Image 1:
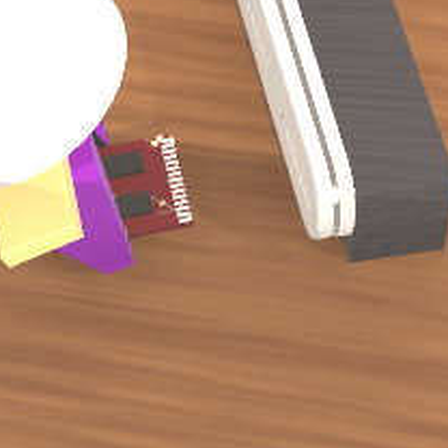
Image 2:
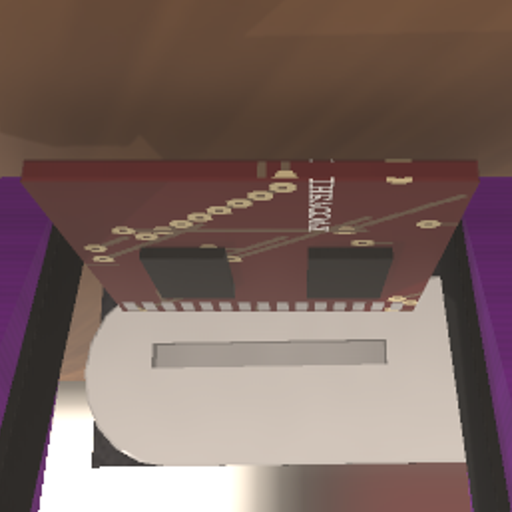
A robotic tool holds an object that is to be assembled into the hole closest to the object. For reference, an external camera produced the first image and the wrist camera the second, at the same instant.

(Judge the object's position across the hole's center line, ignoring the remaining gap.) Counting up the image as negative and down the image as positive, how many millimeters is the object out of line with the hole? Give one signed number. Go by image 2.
-3 mm
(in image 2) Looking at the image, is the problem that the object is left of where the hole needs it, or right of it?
It's right of it.
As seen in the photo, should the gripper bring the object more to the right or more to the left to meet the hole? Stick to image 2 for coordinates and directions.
It should bring it more to the left.
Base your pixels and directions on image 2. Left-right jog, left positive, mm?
1 mm
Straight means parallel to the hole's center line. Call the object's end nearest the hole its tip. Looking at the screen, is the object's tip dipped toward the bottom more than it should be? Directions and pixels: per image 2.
Yes
